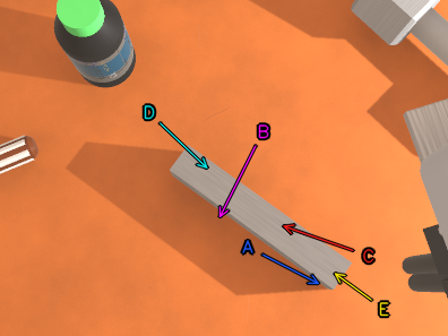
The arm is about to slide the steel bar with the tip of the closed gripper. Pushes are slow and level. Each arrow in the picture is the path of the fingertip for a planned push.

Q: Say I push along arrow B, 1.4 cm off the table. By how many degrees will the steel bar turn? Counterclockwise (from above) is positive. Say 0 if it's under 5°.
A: 26
